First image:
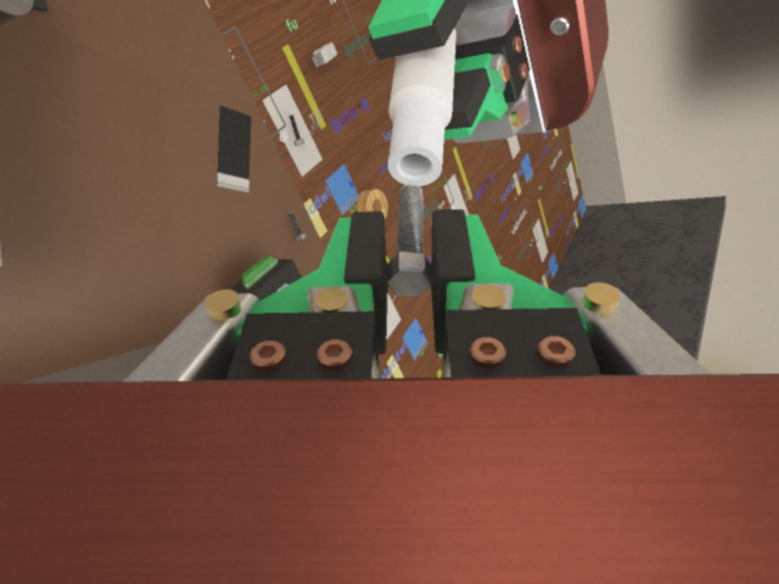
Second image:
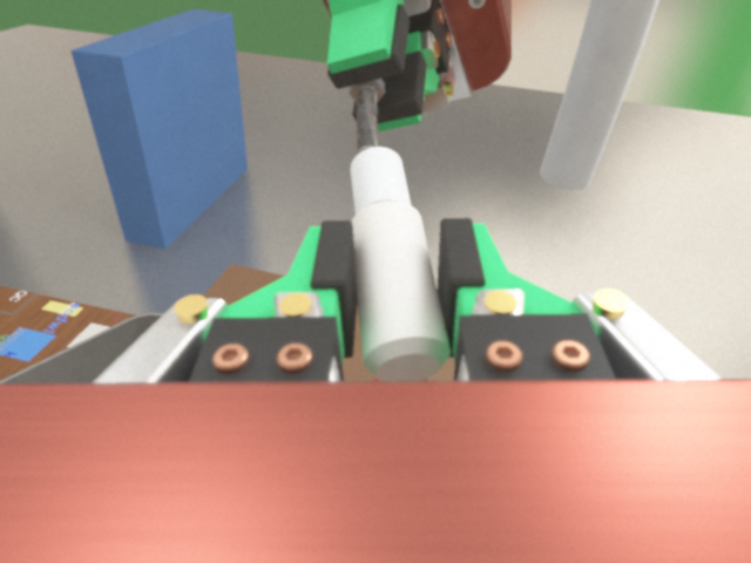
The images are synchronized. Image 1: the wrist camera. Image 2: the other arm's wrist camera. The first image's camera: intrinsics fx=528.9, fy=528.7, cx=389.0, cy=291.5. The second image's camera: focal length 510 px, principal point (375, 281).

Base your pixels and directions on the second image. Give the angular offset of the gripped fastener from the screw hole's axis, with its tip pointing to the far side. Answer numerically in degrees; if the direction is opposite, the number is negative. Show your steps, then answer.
Tip at (367, 154)
20 mm back along its center line: (366, 95)
If it were straight, that would be at (360, 102)
The difference has a component of 6.6 px to the near side
At about 3.51 px/mm, that's 6.6 / 3.51 = 1.9 mm
Its rear end leans asin(1.9 / 20) = 5° that way, so its tip points to the far side
So: +5
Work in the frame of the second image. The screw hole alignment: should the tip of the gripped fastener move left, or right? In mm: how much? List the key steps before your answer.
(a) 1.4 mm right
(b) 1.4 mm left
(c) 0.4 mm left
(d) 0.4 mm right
Tip at (367, 154), screw hole at (376, 168)
Gap along the axis ≈ 5.8 mm
Pushed straight in, it lands at (370, 172)
Its miss has a component of 6.5 px left
Scale that way ≈ 4.52 px/mm
Offset = 6.5 / 4.52 = 1.4 mm
So: a
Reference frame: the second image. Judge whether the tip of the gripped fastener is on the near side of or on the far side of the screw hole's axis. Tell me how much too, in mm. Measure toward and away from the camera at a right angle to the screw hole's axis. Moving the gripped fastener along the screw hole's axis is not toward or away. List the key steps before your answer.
The second image: tip at (367, 154), screw hole at (376, 168)
The first image: tip at (411, 192), screw hole at (414, 167)
Let g be the gap along the axis, d the offset away from the second image's camera, and s the offset to the right in the second image
s ≈ -1.4 mm
In the second image it looks 3.2 mm out along the axis: 0.66 g - 0.75 d - 0.01 s = 3.2
In the first image it looks 5.2 mm out along the axis: 0.7 g + 0.26 d - 0.66 s = 5.2
Solving: g = 5.8 mm, d = 0.8 mm
So: Far side, 0.8 mm
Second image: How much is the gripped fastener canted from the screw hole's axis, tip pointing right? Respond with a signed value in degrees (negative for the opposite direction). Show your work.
Tip at (367, 154)
20 mm back along its center line: (366, 95)
If it were straight, that would be at (360, 102)
The difference has a component of 7.7 px right
At about 4.0 px/mm, that's 7.7 / 4.0 = 1.9 mm
Its rear end leans asin(1.9 / 20) = 5° that way, so its tip points left
So: -5
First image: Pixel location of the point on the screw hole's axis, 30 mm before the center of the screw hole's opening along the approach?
(403, 285)
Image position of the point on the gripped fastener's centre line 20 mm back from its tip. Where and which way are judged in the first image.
(409, 263)
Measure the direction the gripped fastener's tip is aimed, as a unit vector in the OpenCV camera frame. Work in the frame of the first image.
[0.04, -0.78, 0.63]
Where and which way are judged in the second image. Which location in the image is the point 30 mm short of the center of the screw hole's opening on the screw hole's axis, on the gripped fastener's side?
(363, 89)
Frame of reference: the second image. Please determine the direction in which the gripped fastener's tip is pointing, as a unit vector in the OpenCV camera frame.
[0.02, 0.86, -0.50]
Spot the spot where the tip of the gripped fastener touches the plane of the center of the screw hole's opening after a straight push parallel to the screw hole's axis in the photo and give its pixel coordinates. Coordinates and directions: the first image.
(413, 172)
